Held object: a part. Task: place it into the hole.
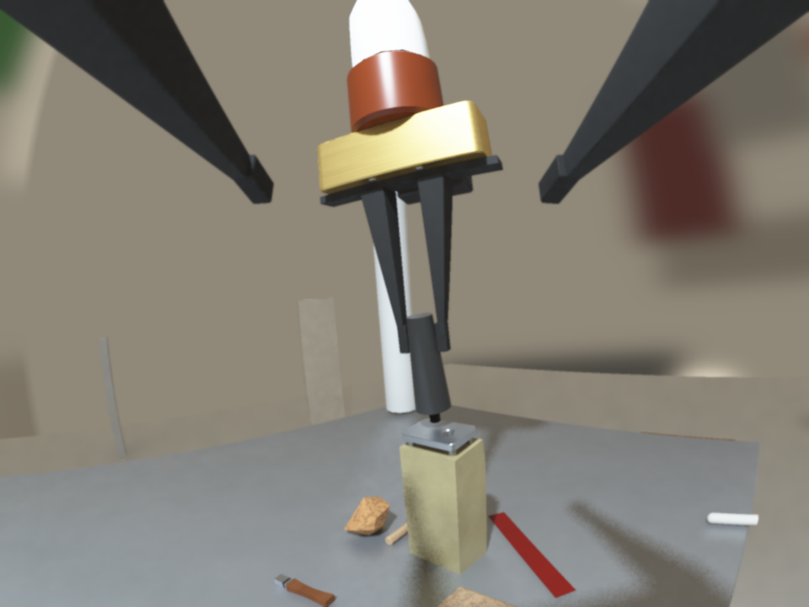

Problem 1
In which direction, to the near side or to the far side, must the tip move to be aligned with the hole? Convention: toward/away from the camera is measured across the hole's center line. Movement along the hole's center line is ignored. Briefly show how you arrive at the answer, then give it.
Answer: Tip at (435, 421), hole at (448, 432)
Gap along the axis ≈ 3.7 mm
Pushed straight in, it lands at (436, 425)
Its miss has a component of 9.0 px to the far side
Scale that way ≈ 0.58 px/mm
Offset = 9.0 / 0.58 = 15.5 mm
So: Near side
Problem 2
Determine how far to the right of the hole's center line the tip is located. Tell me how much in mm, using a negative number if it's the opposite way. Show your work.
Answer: Tip at (435, 421), hole at (448, 432)
Gap along the axis ≈ 3.7 mm
Pushed straight in, it lands at (436, 425)
Its miss has a component of 10.5 px left
Scale that way ≈ 1.44 px/mm
Offset = 10.5 / 1.44 = 7.3 mm
So: -7.3
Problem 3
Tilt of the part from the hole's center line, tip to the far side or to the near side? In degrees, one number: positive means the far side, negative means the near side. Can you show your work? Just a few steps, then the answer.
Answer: If it were straight, the part would be seen about 67° from end-on
It's seen about 65° from end-on
Its back end leans 67 - 65 = 2° to the near side, so its tip points to the far side
So: 2
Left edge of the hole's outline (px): (441, 433)
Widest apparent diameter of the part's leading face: 11 px
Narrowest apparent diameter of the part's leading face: 4 px
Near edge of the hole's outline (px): (448, 435)
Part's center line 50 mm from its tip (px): (425, 354)
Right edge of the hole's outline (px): (454, 431)
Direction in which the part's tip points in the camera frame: [0.16, 0.98, 0.13]
